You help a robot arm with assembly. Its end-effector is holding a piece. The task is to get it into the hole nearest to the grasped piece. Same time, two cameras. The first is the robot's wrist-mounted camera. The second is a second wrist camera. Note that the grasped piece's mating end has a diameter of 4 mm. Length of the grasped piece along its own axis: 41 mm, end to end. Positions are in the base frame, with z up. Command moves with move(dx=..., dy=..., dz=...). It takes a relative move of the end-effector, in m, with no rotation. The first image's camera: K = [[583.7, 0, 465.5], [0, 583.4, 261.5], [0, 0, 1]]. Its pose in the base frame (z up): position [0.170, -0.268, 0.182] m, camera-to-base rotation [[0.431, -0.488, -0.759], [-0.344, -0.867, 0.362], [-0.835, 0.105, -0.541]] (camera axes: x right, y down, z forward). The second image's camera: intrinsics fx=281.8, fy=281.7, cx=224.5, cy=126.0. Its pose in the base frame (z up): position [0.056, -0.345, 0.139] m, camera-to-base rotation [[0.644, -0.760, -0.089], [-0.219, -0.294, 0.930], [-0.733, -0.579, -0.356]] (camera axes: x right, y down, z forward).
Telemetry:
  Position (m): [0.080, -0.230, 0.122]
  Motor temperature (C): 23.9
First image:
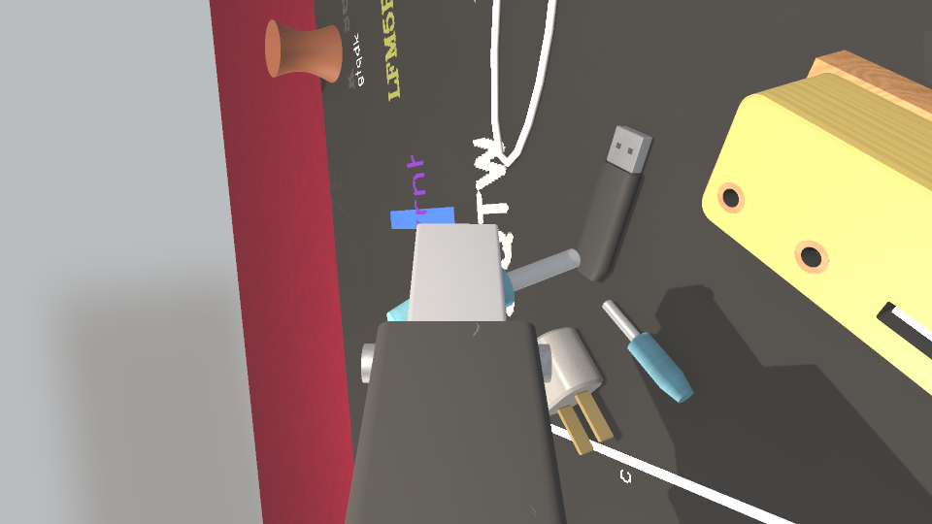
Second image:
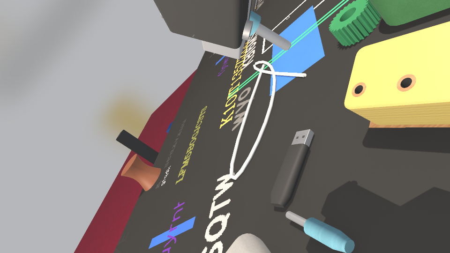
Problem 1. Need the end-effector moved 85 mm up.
move(dx=0.000, dy=0.000, dz=0.085)

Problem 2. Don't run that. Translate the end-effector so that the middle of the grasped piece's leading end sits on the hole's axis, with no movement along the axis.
move(dx=0.000, dy=0.000, dz=0.000)

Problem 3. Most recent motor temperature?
23.9 C
